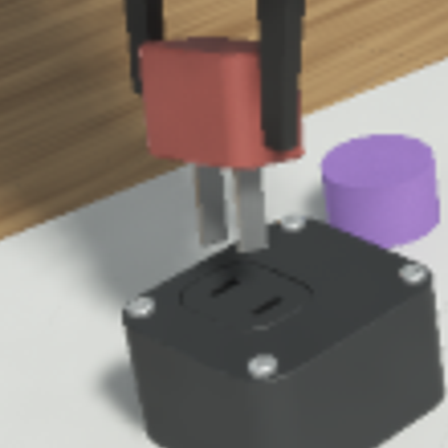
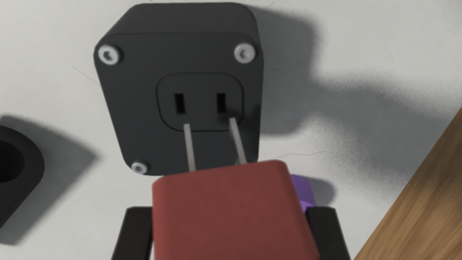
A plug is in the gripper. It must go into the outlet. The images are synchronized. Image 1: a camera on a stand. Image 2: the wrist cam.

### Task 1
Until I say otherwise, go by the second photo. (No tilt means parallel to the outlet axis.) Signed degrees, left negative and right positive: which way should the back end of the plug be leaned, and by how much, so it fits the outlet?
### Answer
-12.8°
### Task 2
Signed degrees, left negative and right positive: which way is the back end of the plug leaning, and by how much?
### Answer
+12.8°
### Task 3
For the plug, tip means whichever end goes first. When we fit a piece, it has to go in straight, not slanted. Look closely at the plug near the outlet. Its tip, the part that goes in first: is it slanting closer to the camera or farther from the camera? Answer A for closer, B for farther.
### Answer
A
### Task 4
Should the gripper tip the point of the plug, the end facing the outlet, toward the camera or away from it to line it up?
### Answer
Away from it
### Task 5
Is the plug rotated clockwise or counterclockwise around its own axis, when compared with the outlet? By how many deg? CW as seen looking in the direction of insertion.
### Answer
clockwise, 0.7°
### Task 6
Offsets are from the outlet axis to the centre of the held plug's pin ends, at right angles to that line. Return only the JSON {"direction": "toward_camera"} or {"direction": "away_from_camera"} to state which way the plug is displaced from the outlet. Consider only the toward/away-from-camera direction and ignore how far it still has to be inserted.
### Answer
{"direction": "away_from_camera"}
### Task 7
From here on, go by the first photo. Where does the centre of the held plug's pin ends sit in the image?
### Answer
[233, 247]
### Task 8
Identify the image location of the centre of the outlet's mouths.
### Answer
[245, 295]
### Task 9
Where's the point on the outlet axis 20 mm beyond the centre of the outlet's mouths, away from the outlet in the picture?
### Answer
[231, 211]
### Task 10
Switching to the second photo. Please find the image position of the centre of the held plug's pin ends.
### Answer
[209, 127]
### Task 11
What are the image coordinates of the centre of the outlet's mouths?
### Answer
[200, 104]
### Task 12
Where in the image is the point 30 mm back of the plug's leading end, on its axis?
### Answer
[229, 229]
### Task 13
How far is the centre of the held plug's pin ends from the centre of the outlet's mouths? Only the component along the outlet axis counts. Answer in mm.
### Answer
9.7 mm
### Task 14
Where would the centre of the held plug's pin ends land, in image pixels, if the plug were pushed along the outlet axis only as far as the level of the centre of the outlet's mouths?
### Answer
[211, 108]
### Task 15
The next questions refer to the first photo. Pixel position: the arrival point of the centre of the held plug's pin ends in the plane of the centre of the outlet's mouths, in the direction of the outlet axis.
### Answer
[240, 287]
